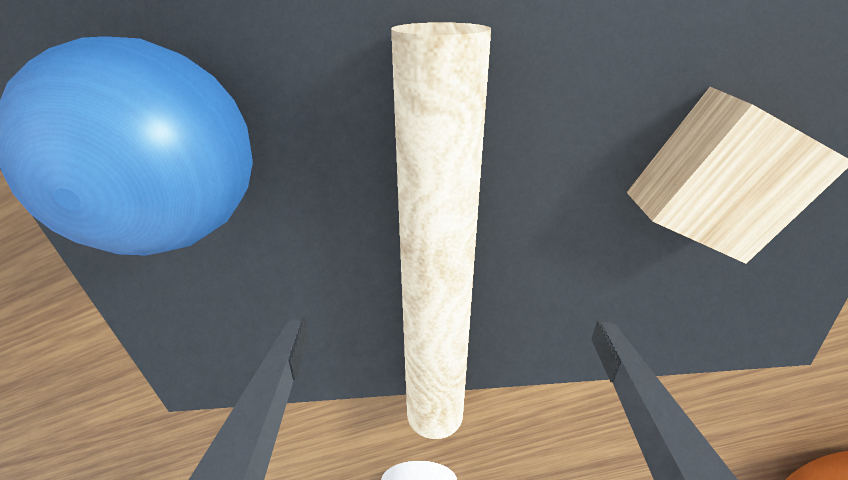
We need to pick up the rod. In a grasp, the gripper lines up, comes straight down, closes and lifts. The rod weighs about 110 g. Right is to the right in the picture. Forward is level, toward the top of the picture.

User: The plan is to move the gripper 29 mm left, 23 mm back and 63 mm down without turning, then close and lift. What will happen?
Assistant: It's held firmly, and lifts cleanly.
